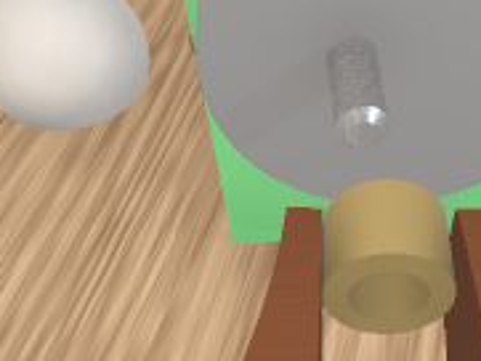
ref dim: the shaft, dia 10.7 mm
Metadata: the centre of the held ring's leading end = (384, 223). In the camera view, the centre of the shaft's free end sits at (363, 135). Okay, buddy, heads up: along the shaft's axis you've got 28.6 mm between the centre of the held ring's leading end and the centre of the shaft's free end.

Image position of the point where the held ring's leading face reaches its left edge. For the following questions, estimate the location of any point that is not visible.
(324, 229)
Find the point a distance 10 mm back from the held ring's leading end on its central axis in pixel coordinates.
(387, 273)
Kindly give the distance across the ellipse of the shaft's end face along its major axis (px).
35
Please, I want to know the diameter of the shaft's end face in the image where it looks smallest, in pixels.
26
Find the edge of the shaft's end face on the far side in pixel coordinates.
(365, 147)
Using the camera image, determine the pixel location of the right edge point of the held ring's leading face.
(446, 216)
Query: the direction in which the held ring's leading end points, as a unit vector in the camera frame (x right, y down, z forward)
[0.01, -0.79, 0.62]
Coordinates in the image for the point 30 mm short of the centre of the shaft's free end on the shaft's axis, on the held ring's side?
(382, 264)
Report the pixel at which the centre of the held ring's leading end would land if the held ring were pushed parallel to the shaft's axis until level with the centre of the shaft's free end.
(364, 98)
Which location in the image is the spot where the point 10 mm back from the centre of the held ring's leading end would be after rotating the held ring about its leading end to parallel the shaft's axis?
(392, 276)
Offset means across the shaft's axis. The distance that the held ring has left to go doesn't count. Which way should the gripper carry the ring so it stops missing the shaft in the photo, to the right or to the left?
It should carry it to the left.
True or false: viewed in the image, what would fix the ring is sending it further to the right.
False
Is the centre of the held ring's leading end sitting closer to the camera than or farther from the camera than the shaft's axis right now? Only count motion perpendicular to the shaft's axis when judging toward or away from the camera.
Closer
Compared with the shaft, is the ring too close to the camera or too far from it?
Too close
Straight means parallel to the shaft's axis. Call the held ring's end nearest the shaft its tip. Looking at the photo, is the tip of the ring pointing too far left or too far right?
It's pointing too far right.
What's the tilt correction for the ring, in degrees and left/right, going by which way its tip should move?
4° left
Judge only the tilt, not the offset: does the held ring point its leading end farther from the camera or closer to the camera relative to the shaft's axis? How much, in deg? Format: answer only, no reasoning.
5° farther
